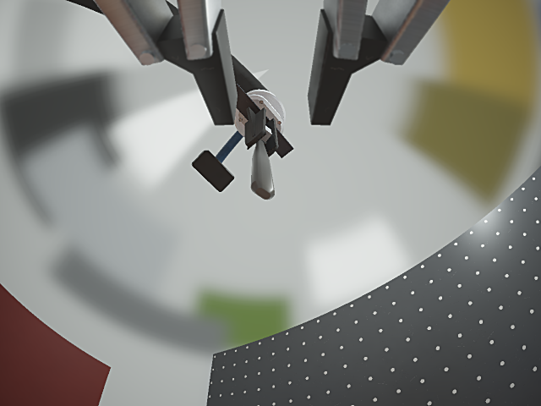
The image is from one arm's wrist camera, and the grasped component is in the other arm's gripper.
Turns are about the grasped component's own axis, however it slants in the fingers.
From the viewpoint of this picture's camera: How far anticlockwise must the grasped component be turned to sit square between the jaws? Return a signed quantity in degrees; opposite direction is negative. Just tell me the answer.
-12.8
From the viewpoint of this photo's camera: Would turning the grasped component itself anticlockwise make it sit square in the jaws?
No
